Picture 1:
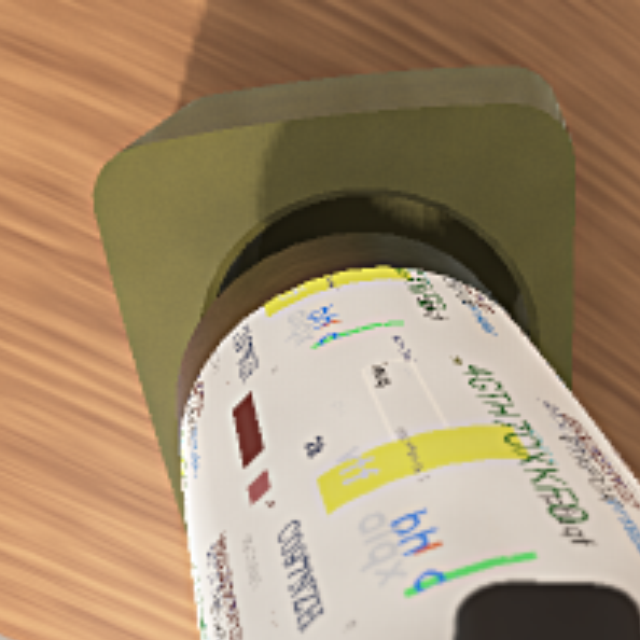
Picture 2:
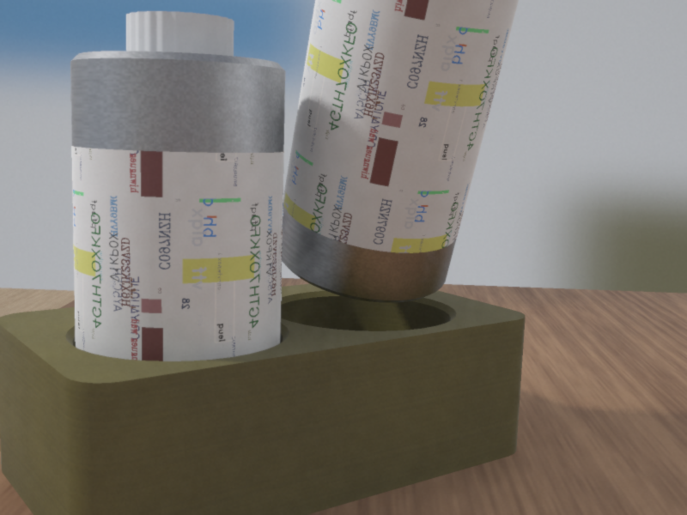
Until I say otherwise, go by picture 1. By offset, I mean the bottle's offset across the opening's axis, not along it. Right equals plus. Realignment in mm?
2.0 mm

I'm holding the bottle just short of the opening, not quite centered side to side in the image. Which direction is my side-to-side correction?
Rightward.

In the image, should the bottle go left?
No

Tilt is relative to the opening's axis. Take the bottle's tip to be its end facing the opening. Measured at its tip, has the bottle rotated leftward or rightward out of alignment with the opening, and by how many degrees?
Leftward, 17°

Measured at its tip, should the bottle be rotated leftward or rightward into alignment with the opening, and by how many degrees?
Rightward, 17°
